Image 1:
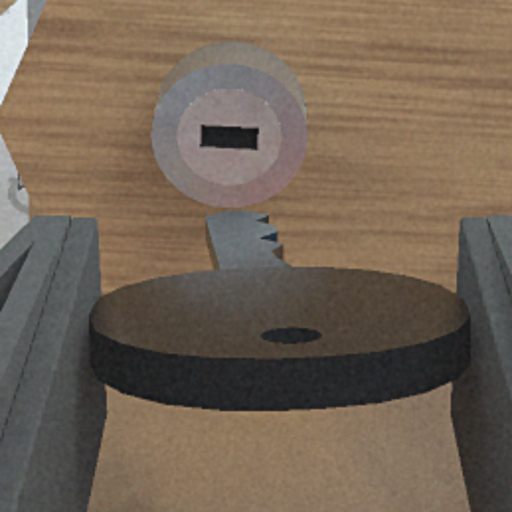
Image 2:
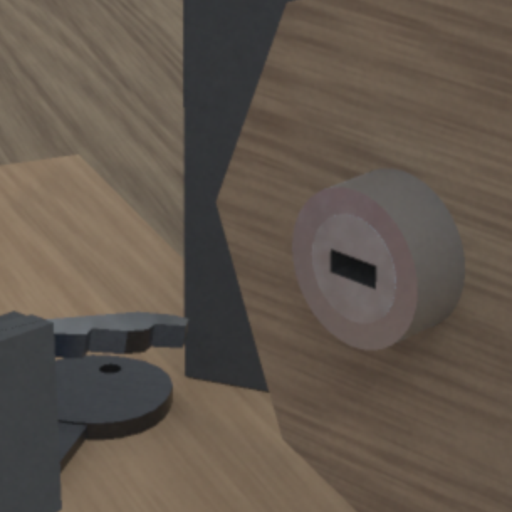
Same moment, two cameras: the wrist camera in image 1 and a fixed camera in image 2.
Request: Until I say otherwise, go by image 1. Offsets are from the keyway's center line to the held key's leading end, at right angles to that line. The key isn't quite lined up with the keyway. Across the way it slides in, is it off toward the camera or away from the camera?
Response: toward
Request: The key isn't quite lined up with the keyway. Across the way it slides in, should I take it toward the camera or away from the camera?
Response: away
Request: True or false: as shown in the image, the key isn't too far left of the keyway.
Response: True
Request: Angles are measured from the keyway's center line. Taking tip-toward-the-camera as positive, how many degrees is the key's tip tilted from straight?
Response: -16 degrees
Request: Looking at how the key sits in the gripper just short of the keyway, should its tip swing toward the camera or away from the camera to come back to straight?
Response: Its tip should swing 16° toward the camera.
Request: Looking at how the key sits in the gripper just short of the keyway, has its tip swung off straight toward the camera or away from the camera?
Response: Its tip has swung 16° away from the camera.
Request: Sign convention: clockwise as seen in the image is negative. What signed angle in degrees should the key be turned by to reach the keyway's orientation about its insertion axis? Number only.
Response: -3
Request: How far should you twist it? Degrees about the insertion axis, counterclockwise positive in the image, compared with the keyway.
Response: -3
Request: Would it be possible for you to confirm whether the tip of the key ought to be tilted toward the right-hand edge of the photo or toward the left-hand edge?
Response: It ought to be tilted toward the right-hand edge.
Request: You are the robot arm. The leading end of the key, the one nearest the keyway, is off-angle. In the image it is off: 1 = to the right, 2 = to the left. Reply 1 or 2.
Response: 2
